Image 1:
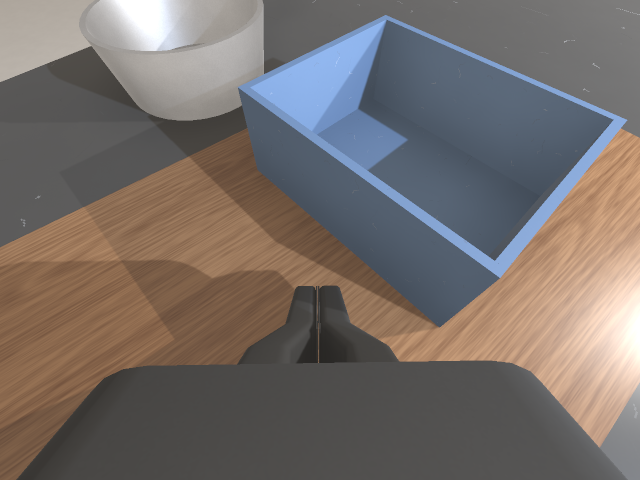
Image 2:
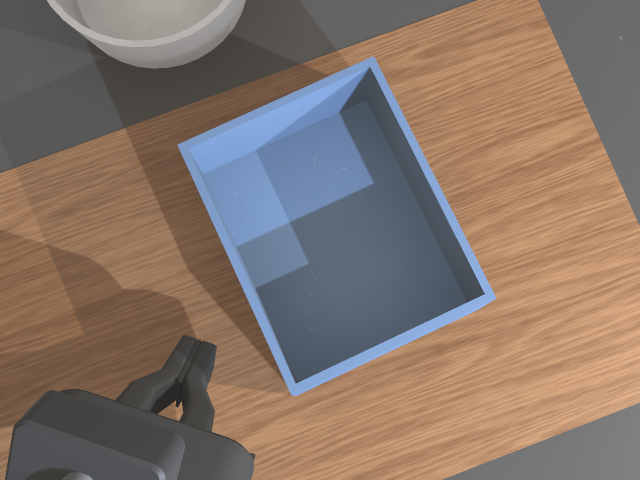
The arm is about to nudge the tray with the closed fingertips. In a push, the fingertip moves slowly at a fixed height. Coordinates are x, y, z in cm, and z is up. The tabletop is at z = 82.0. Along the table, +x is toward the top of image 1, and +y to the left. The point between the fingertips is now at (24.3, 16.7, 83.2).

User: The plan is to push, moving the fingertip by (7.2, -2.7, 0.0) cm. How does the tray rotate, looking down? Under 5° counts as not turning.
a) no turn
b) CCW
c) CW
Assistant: c

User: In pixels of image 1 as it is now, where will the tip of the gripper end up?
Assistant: (369, 179)

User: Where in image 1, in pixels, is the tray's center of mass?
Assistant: (405, 159)

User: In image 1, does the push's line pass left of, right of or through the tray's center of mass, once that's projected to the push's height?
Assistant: Left of it
